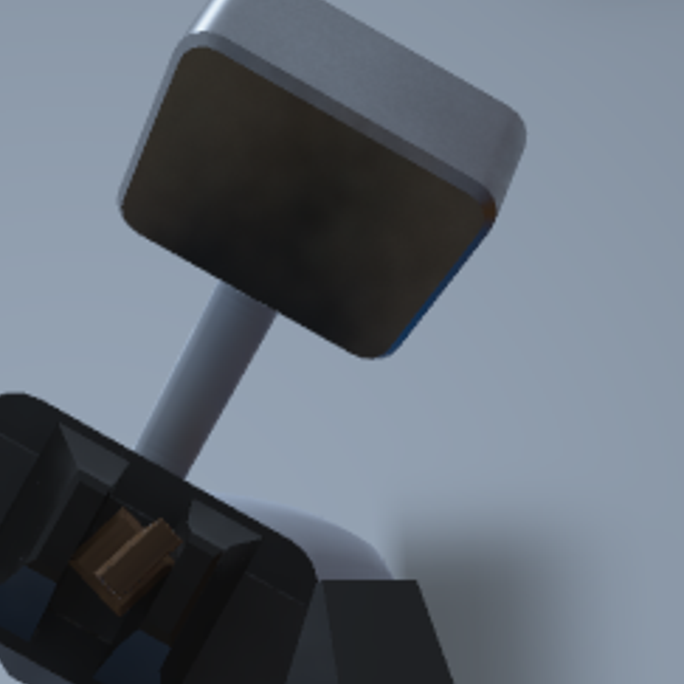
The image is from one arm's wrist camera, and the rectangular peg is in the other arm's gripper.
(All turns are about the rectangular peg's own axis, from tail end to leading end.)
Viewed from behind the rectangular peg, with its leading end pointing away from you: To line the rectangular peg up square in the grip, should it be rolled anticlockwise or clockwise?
clockwise
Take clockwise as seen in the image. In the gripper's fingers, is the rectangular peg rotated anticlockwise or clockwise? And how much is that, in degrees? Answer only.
clockwise, 18°
